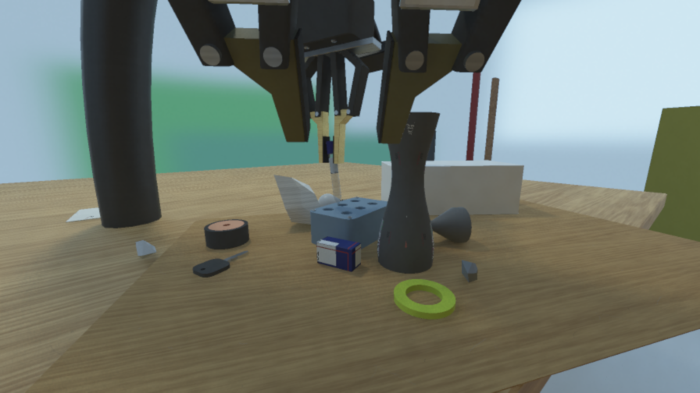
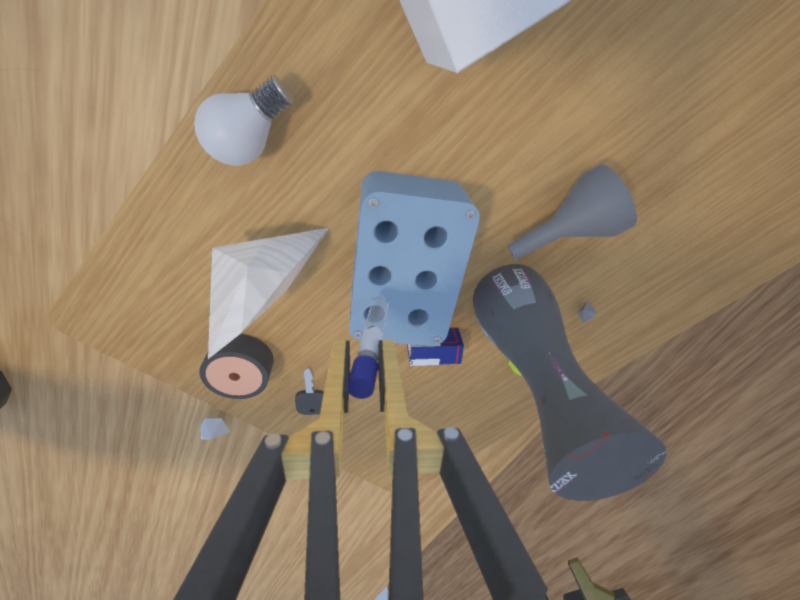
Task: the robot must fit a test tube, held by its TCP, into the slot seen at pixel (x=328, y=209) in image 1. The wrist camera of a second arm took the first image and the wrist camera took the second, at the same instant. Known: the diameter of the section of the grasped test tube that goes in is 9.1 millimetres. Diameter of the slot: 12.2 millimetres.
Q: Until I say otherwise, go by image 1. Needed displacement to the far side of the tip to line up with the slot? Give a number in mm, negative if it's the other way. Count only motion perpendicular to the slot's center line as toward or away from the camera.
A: -10.1

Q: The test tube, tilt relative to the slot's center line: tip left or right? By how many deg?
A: 5.6° right

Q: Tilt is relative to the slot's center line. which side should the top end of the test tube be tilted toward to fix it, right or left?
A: right

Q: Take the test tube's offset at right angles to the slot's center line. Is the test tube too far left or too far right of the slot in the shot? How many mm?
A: Right, 11.4 mm

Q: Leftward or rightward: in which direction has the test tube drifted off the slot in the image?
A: Rightward

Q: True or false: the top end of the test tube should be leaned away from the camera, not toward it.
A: False
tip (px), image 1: [338, 204]
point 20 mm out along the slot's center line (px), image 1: [328, 191]
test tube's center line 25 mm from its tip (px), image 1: [335, 182]
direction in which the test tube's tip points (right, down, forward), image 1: [0.11, 0.99, 0.08]
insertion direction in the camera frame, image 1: [0.01, 0.98, 0.21]
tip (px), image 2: [381, 296]
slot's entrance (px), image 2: [374, 314]
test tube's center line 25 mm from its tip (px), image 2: [375, 321]
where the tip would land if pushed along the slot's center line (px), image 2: [381, 293]
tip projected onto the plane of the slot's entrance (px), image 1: [338, 206]

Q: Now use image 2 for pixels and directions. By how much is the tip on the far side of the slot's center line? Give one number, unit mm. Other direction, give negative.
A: -14.5

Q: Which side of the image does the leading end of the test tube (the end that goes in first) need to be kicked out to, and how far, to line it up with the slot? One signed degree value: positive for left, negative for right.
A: 8.7°
